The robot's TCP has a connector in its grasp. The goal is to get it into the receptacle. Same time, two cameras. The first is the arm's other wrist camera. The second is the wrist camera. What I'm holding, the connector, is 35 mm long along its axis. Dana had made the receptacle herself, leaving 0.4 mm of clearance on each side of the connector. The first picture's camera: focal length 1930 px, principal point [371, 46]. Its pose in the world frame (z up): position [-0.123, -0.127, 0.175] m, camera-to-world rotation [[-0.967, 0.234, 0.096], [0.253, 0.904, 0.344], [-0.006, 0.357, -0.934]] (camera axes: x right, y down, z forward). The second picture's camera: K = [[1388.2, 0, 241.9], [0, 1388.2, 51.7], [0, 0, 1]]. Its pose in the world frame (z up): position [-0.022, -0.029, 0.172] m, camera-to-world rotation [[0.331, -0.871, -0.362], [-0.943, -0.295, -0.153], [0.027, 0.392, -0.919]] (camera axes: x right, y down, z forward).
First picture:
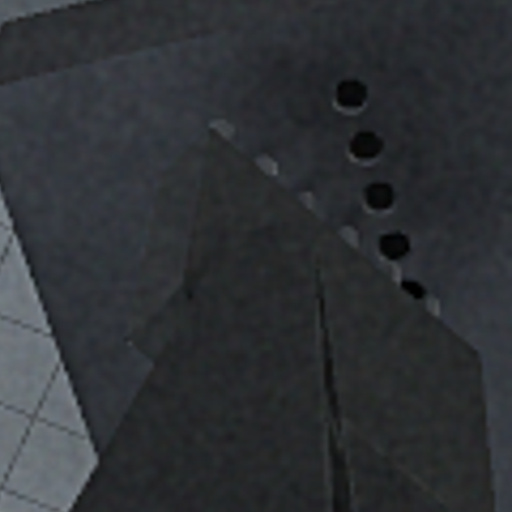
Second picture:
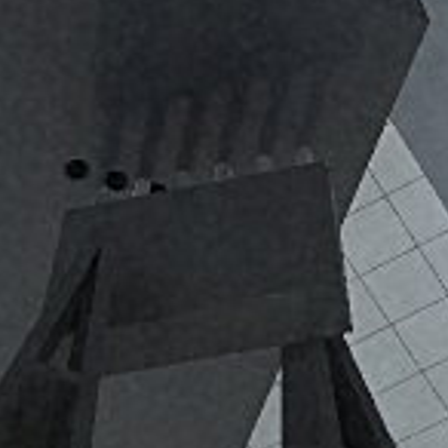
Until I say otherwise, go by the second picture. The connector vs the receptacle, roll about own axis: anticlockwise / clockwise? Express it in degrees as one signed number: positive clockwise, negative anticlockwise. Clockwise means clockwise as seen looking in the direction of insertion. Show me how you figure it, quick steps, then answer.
Across its leading end, its midline runs from [98, 194] to [309, 153]
Matched to the receptacle, that would run from [99, 142] to [304, 205]
So it's rolled about 31° anticlockwise
Answer: -31

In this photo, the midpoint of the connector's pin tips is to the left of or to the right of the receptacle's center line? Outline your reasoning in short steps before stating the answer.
Leading end at [202, 174], receptacle at [174, 199]
Gap along the axis ≈ 0.8 mm
Pushed straight in, it lands at [202, 170]
Its miss has a component of 28.2 px to the right
Scale that way ≈ 8.01 px/mm
Offset = 28.2 / 8.01 = 3.5 mm
Answer: right

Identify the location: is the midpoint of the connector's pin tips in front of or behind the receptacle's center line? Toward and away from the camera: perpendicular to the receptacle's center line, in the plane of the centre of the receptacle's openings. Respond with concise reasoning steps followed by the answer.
The second picture: leading end at [202, 174], receptacle at [174, 199]
The first picture: leading end at [326, 219], receptacle at [386, 223]
Let g be the gap along the axis, d the offset away from the second picture's camera, and s the offset to the right in the second picture
s ≈ 3.5 mm
In the second picture it looks -3.3 mm out along the axis: 0.49 g + 0.87 d - 0.02 s = -3.3
In the first picture it looks -0.4 mm out along the axis: 0.44 g - 0.47 d - 0.76 s = -0.4
Solving: g = 0.7 mm, d = -4.1 mm
Answer: in front

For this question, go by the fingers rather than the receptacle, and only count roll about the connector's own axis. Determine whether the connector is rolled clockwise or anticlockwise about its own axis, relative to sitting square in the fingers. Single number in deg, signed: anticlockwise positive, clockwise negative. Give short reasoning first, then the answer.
Across its leading end, its midline runs from [98, 194] to [309, 153]
Square in the fingers, that would run from [99, 142] to [304, 205]
So it's rolled about 31° anticlockwise
Answer: +31

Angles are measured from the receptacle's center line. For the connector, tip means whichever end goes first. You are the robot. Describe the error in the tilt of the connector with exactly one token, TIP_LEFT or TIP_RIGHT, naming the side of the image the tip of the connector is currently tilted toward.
TIP_RIGHT

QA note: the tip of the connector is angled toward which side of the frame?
Right
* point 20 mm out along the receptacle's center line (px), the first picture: [387, 333]
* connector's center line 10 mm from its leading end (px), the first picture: [323, 274]
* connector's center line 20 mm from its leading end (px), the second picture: [198, 258]
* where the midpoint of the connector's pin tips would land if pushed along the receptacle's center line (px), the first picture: [326, 214]
